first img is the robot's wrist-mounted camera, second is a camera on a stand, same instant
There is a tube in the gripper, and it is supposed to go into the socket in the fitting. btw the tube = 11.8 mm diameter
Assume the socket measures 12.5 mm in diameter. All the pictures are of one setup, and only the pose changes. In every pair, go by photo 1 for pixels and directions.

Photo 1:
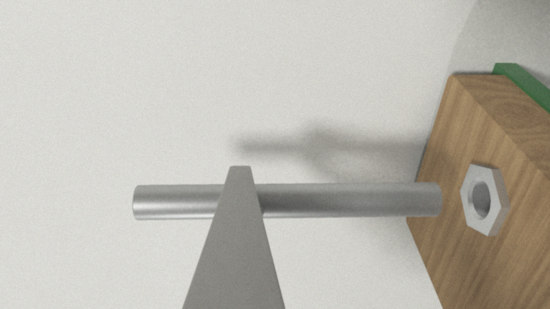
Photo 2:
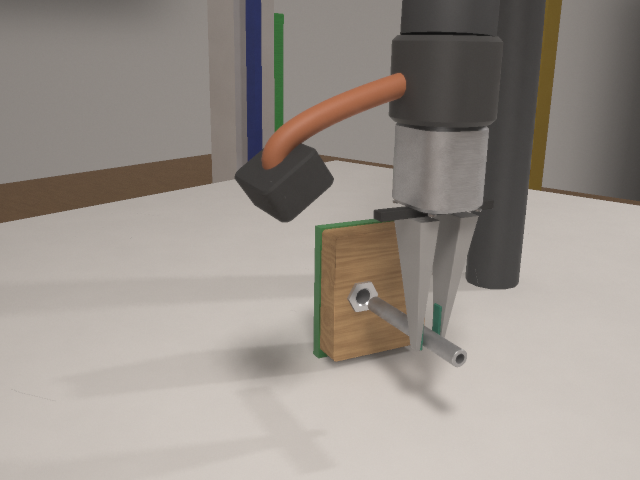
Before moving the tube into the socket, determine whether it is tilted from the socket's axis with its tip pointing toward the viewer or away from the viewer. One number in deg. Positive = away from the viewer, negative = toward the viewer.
0
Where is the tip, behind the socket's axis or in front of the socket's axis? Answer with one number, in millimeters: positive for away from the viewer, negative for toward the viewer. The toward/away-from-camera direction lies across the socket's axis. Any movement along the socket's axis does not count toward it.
0.0
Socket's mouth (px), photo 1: [478, 198]
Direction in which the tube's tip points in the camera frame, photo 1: [1.00, -0.01, 0.05]

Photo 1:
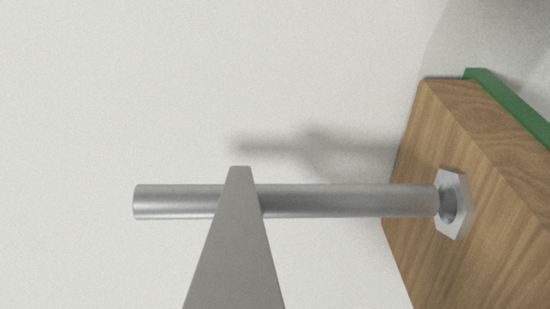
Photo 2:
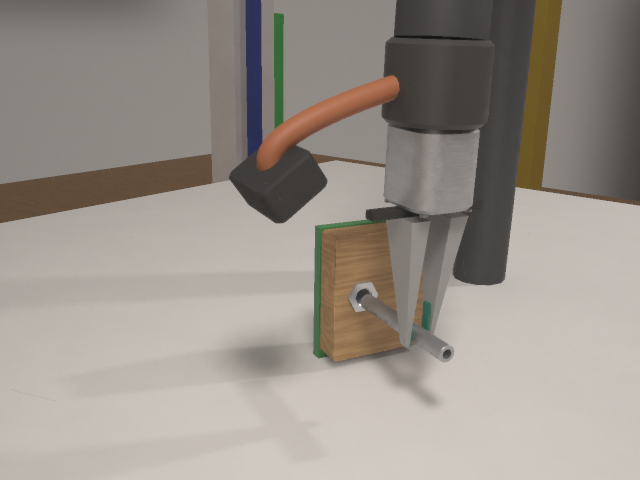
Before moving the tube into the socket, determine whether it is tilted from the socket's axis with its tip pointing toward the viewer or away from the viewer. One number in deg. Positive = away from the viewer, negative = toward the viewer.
+1
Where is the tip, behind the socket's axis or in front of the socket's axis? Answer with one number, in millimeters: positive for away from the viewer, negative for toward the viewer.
+1.4
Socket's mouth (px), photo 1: [446, 203]
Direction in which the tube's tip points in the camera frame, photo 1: [1.00, 0.00, 0.10]

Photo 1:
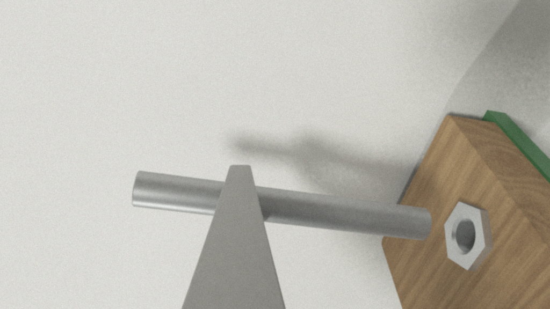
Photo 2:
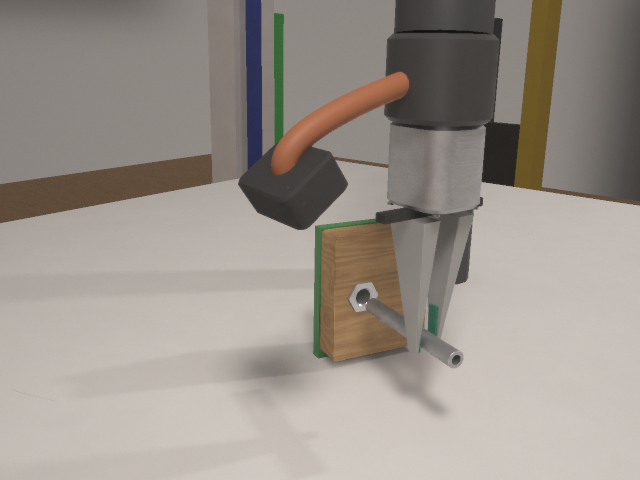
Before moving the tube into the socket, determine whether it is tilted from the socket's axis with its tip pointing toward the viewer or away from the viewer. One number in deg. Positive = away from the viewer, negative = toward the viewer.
+1
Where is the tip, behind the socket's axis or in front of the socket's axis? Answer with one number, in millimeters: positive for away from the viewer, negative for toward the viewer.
-2.2
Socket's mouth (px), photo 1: [463, 234]
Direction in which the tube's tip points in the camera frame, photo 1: [0.98, 0.14, 0.17]
